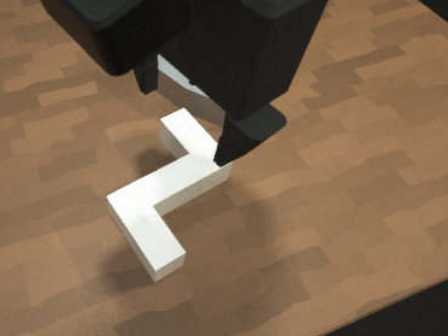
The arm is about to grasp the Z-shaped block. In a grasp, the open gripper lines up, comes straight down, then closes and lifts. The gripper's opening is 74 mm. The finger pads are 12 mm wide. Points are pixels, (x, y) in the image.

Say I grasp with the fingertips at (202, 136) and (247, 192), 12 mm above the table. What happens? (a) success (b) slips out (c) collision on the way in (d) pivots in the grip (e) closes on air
c
